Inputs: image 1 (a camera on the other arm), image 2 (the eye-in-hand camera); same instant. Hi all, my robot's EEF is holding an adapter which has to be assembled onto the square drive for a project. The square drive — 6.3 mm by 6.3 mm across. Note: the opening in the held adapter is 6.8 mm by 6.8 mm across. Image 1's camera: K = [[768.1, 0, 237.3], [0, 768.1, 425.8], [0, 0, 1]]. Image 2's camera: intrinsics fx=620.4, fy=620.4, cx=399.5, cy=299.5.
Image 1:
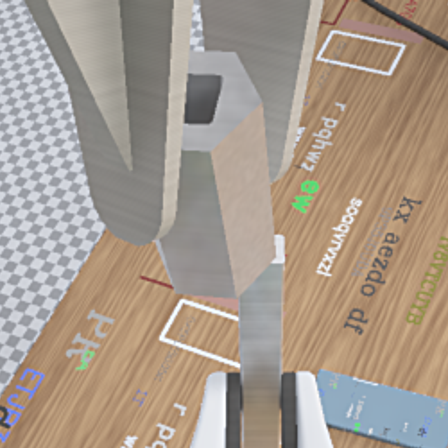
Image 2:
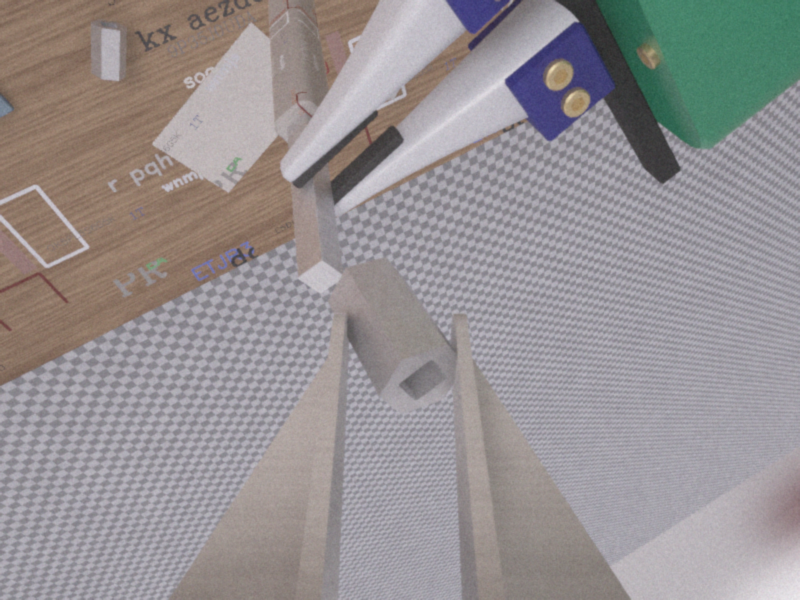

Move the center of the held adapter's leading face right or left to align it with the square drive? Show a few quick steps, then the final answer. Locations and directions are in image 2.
Leading end at [366, 289], square drive at [321, 277]
Gap along the axis ≈ 3.5 mm
Pushed straight on, it lands at [364, 275]
Its miss has a component of 42.7 px right
Scale that way ≈ 5.33 px/mm
Offset = 42.7 / 5.33 = 8.0 mm
Answer: Left

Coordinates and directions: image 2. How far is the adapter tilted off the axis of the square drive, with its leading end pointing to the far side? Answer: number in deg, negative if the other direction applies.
6

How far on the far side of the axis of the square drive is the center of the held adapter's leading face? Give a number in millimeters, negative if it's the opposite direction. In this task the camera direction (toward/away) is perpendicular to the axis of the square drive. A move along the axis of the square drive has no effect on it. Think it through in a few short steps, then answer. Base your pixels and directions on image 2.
Image 2: leading end at [366, 289], square drive at [321, 277]
Image 1: leading end at [216, 253], square drive at [260, 249]
Let g be the gap along the axis, d the offset away from image 2's camera, and s the offset to the right in image 2
s ≈ 8.0 mm
In image 2 it looks 3.1 mm out along the axis: 0.73 g + 0.69 d - 0.03 s = 3.1
In image 1 it looks -5.6 mm across the axis (right is positive): -0.81 d - 0.59 s = -5.6
Solving: g = 3.5 mm, d = 1.1 mm
Answer: 1.1

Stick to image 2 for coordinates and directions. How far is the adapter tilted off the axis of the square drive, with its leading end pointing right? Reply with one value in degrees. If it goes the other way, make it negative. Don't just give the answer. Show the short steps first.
Leading end at [366, 289]
20 mm back along its center line: [412, 362]
If it were straight, that would be at [381, 378]
The difference has a component of 32.1 px right
At about 6.06 px/mm, that's 32.1 / 6.06 = 5.3 mm
Its tail end leans asin(5.3 / 20) = 15° that way, so its leading end points left
Answer: -15

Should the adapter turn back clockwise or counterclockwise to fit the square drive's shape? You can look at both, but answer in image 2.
counterclockwise

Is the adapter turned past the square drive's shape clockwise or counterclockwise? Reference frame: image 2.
clockwise

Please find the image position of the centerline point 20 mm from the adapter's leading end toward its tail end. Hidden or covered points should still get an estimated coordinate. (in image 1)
[191, 131]

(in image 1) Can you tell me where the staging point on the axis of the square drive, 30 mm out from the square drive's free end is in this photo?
[259, 11]

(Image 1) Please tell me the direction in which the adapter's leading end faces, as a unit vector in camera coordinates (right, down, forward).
[0.10, 0.43, 0.90]

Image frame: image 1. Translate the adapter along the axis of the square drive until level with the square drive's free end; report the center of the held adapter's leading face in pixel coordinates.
[217, 276]

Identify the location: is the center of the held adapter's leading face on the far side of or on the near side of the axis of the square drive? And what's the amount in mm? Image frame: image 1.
Near side, 5.7 mm
